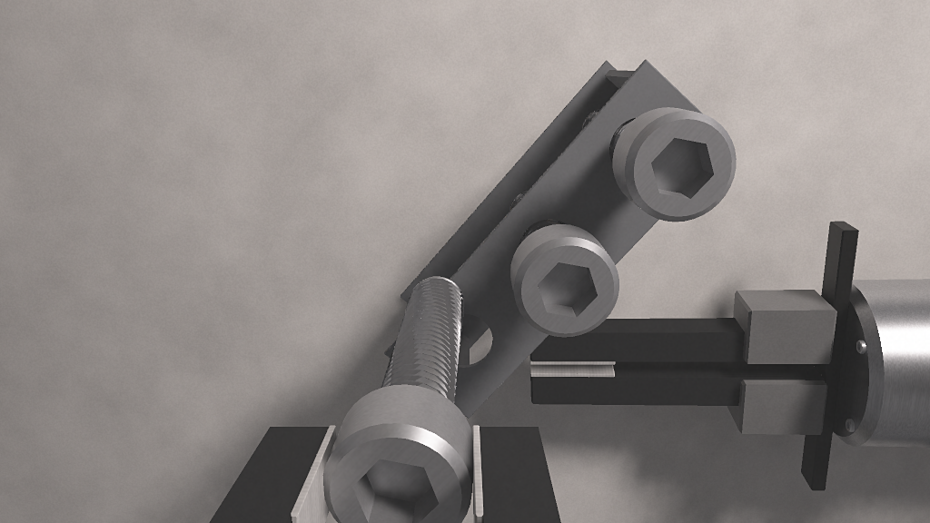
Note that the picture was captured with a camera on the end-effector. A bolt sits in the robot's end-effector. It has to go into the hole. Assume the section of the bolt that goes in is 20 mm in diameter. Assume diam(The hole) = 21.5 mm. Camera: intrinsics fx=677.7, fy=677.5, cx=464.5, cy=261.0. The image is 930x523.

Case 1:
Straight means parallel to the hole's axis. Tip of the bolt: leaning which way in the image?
Right

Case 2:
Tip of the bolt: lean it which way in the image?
Left

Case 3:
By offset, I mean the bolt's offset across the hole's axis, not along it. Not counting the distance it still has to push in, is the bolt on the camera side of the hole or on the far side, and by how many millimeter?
On the camera side, 16.1 mm.

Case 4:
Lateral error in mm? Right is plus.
-10.3 mm

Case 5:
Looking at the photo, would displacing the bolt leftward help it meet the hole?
No
